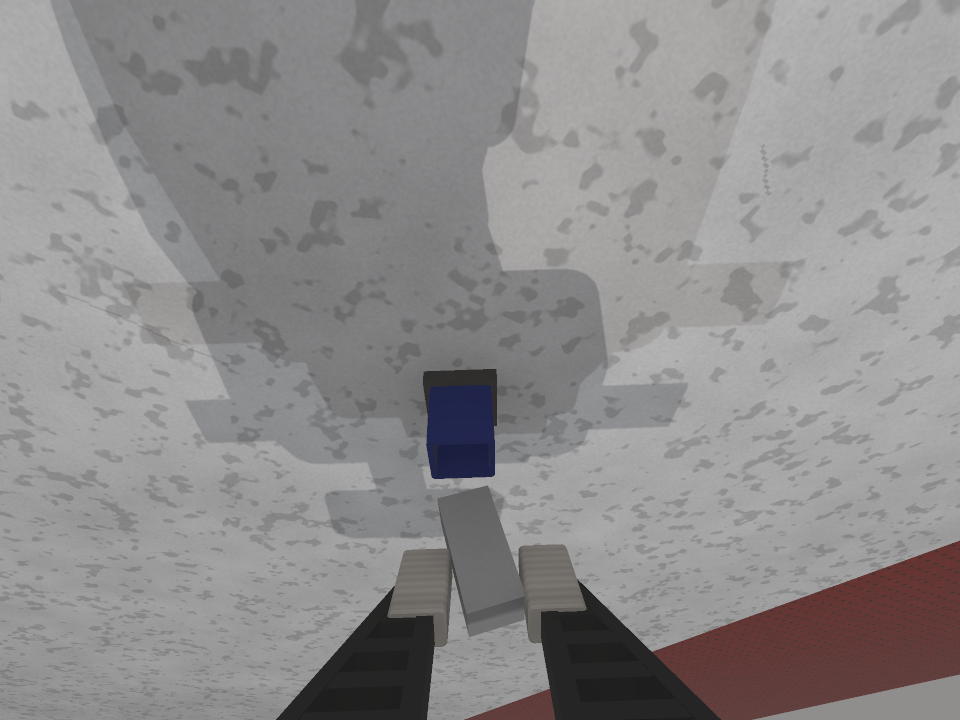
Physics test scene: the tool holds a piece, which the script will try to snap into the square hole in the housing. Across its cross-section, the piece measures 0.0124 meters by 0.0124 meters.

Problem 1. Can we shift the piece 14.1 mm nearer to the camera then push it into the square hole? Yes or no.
No. Swing the piece's rear end 14 deg to the left and 4 deg further from the camera, pivoting on its tip. Then make that move, and push it straight in.
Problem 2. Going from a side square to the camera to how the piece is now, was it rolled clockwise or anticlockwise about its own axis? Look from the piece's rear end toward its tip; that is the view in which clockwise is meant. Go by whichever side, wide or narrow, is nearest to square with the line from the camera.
clockwise
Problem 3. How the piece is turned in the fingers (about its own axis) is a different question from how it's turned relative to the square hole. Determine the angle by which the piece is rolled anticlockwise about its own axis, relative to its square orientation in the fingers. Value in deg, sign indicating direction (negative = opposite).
0
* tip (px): (464, 506)
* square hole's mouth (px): (461, 460)
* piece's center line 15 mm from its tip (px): (480, 563)
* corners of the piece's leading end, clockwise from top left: (437, 498), (488, 485), (488, 512), (441, 525)
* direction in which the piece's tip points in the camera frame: [-0.27, -0.65, 0.71]
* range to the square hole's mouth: 11.9 cm
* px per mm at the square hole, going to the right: 4.4
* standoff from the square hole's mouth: 3.8 mm
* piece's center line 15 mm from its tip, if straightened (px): (464, 567)
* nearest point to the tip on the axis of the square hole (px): (462, 474)
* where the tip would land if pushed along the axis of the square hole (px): (464, 492)
